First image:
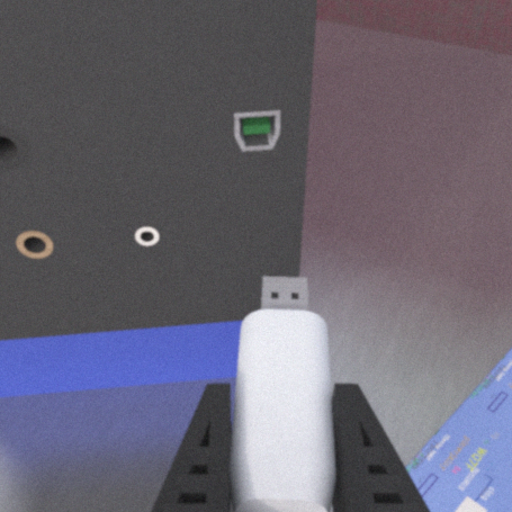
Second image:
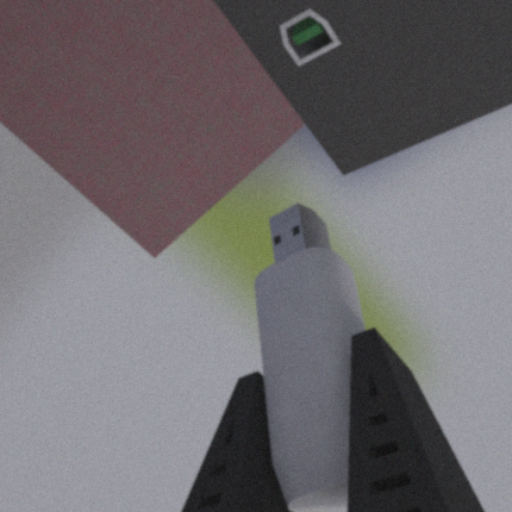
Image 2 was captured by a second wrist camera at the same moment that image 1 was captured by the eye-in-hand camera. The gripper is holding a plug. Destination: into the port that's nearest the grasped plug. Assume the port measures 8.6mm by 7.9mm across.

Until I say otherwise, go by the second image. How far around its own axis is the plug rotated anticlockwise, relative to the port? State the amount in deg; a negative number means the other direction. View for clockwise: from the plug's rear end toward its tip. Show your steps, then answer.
Across its tip, its midline runs from (274,232) to (315,211)
Matched to the port, that would run from (274,232) to (315,210)
So it's rolled about 1° clockwise
So: -1
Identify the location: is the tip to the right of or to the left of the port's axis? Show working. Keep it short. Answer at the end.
Tip at (294,221), port at (307,36)
Gap along the axis ≈ 55.8 mm
Pushed straight in, it lands at (313,36)
Its miss has a component of 5.9 px to the right
Scale that way ≈ 4.64 px/mm
Offset = 5.9 / 4.64 = 1.3 mm
So: right
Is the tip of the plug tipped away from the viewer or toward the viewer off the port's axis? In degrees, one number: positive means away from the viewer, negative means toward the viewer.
0
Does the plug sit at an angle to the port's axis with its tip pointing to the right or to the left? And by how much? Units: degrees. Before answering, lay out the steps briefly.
Tip at (294,221)
30 mm back along its center line: (318,375)
If it were straight, that would be at (279,374)
The difference has a component of 39.4 px to the right
At about 7.08 px/mm, that's 39.4 / 7.08 = 5.6 mm
Its rear end leans asin(5.6 / 30) = 11° that way, so its tip points to the left
So: left, 11°
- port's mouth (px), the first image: (257,131)
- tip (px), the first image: (284,292)
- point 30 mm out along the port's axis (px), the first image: (273,208)
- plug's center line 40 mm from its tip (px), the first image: (281,468)
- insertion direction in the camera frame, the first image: [-0.10, -0.75, 0.65]
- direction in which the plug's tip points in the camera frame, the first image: [0.05, -0.68, 0.73]
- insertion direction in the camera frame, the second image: [0.08, -0.79, 0.60]
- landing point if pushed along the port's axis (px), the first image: (252,129)
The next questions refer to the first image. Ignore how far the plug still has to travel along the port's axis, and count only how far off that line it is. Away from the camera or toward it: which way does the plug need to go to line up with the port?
away
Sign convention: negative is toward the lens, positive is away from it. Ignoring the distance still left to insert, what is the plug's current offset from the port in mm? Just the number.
-0.8
